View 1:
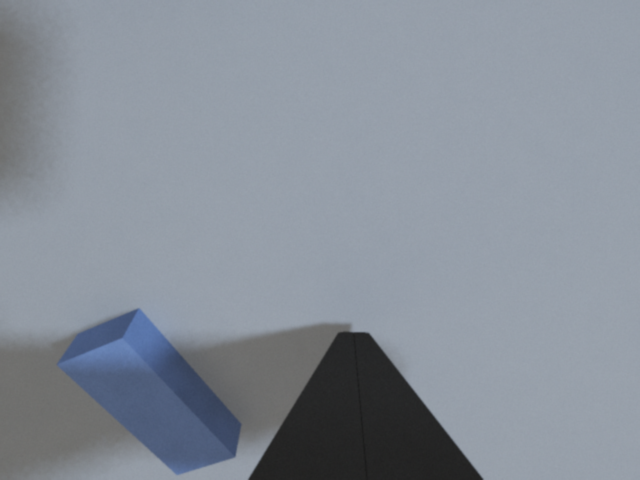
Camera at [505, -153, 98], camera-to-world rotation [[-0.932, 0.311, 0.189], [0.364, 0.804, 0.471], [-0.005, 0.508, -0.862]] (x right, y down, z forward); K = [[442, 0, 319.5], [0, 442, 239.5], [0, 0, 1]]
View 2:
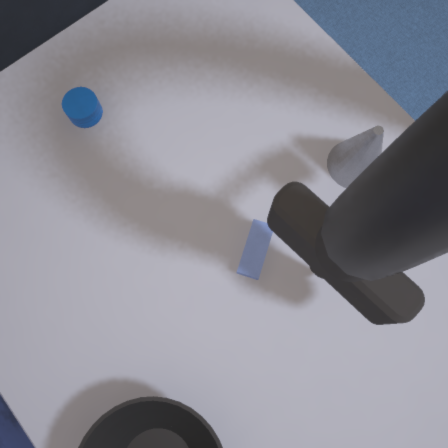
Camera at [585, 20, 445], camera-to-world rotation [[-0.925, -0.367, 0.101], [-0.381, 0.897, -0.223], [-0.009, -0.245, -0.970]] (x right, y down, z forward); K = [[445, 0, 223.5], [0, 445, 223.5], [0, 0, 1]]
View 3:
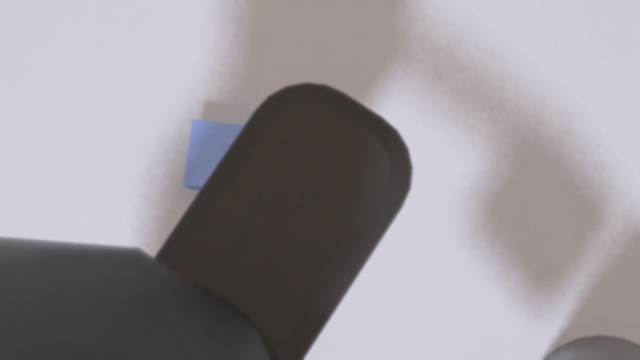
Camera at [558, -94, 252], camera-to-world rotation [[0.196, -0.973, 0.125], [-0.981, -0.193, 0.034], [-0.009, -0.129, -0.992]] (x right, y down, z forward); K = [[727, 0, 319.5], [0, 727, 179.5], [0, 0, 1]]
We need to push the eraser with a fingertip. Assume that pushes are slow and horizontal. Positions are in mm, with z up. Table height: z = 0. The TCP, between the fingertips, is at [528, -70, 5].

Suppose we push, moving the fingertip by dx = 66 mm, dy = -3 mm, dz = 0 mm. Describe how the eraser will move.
It slides, and turns counterclockwise by about 35° (seen from above).

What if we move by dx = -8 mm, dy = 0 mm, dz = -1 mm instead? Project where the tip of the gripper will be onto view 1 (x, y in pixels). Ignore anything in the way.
[380, 327]

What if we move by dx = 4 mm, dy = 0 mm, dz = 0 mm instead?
[339, 340]

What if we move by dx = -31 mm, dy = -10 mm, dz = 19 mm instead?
[477, 325]
